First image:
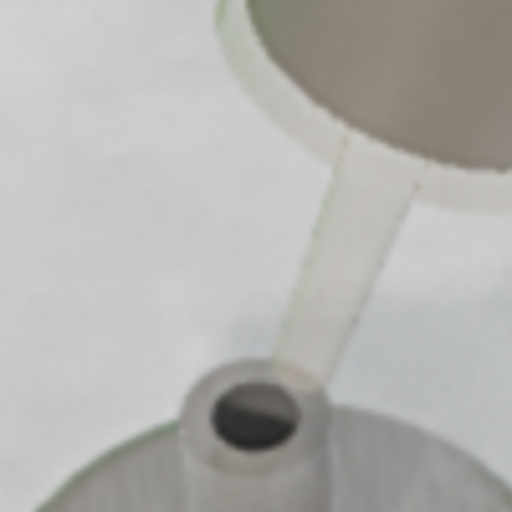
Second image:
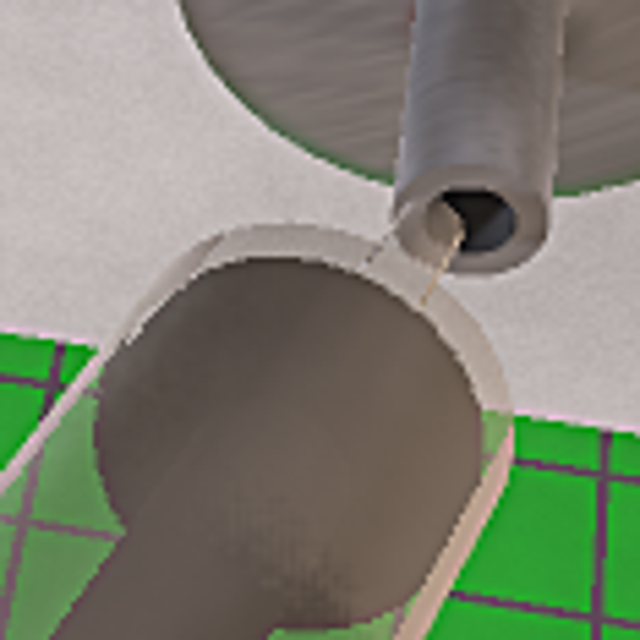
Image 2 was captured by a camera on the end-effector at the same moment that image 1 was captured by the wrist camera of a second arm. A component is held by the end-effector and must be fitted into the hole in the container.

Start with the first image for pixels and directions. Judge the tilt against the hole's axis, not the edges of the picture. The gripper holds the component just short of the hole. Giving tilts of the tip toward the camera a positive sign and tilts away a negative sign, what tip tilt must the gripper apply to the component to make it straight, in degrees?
-5.7°

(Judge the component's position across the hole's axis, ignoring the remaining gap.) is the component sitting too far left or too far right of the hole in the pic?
too far right

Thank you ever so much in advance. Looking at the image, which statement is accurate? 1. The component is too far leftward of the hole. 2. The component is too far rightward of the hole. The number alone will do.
2

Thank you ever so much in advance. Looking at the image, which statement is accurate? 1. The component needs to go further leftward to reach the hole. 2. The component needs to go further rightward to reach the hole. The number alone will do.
1

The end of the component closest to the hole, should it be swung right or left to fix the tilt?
It should be swung right.

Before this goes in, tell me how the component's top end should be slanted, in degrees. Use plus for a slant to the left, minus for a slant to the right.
+19.5°

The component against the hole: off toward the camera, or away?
away
